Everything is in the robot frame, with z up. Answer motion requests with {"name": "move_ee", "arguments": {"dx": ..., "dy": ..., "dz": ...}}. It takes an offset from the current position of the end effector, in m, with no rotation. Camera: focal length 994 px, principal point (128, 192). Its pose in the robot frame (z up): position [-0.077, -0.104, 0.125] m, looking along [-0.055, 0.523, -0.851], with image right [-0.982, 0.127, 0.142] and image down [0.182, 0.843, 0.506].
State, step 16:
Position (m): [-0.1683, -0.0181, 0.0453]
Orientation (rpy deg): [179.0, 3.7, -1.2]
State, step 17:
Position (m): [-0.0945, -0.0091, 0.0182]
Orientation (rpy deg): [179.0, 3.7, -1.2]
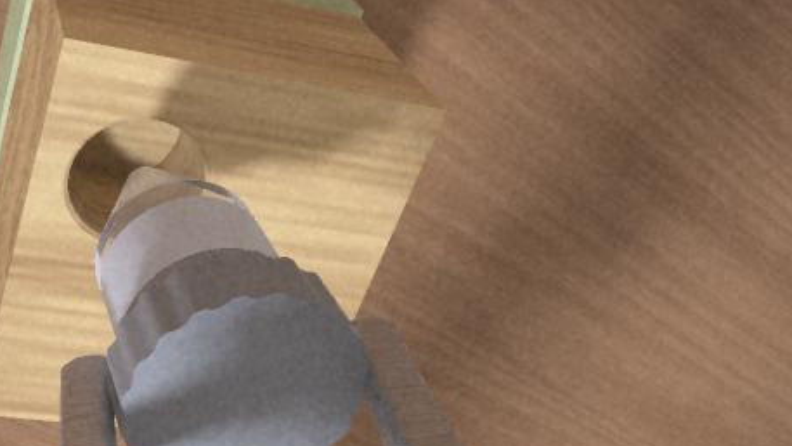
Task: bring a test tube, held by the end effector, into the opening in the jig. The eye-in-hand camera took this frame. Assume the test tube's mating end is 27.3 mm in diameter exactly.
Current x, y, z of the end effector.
[-0.0945, -0.0091, 0.0182]

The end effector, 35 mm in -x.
{"name": "move_ee", "arguments": {"dx": -0.0350, "dy": 0.0000, "dz": 0.0000}}

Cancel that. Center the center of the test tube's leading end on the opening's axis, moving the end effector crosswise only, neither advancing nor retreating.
{"name": "move_ee", "arguments": {"dx": 0.0000, "dy": 0.0088, "dz": 0.0000}}
